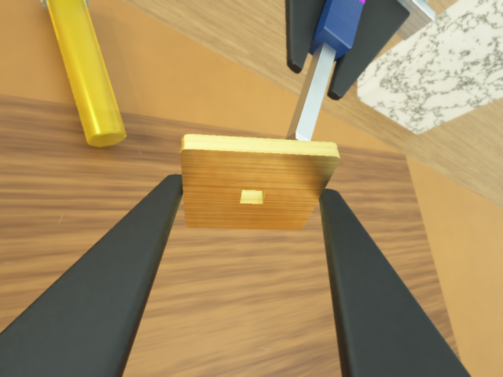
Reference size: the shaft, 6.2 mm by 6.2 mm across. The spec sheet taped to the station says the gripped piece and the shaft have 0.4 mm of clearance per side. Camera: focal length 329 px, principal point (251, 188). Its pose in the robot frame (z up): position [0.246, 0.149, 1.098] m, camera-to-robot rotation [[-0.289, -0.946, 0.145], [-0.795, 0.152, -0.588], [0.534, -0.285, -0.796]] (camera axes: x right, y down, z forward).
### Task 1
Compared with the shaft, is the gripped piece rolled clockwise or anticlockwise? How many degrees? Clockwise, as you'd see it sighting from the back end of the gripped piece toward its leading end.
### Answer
anticlockwise, 23°
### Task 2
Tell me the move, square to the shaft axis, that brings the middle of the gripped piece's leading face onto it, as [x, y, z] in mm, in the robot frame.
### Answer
[-6.6, -8.6, -0.5]
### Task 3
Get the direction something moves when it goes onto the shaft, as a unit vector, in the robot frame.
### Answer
[0.79, -0.61, 0.08]
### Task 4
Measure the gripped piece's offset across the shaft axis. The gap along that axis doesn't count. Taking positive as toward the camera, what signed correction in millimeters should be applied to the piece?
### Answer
-5.4 mm
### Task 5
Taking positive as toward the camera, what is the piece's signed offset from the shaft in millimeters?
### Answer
+5.4 mm
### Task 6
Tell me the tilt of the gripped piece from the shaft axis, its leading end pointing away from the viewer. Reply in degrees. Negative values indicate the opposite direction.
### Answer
12
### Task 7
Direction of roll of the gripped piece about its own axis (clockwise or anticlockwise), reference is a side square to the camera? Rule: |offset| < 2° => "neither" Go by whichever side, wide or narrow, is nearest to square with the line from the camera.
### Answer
clockwise
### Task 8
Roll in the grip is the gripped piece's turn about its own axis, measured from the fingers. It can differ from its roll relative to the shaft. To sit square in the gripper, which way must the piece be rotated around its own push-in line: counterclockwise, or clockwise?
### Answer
It must be rotated counterclockwise, by 4 degrees.
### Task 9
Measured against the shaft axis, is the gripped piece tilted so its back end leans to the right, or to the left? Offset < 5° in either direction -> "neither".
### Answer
right
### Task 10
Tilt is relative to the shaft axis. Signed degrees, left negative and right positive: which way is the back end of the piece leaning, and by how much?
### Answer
+19°
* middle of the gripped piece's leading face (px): (252, 183)
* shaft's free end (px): (296, 142)
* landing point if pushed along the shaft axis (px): (273, 125)
